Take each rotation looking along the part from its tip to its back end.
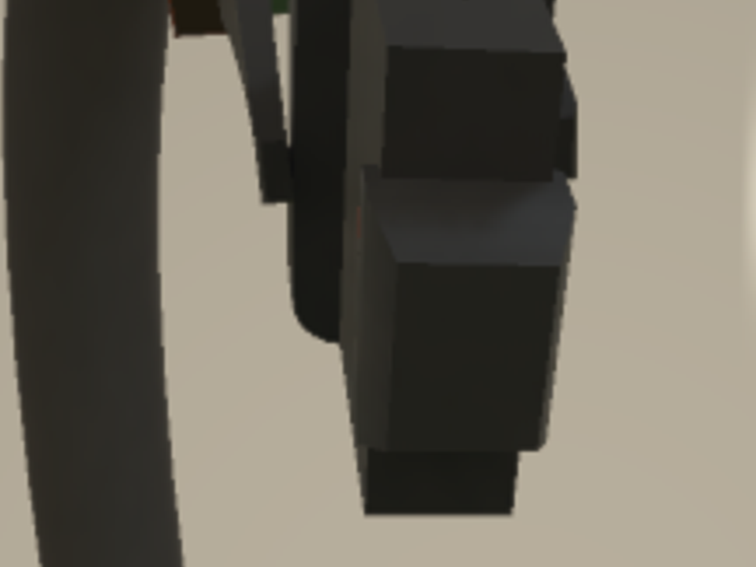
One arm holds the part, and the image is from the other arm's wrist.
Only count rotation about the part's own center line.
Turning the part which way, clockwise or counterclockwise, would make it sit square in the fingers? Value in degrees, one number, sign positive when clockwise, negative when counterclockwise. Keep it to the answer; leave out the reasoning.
-7
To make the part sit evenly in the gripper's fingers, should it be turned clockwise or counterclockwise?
counterclockwise
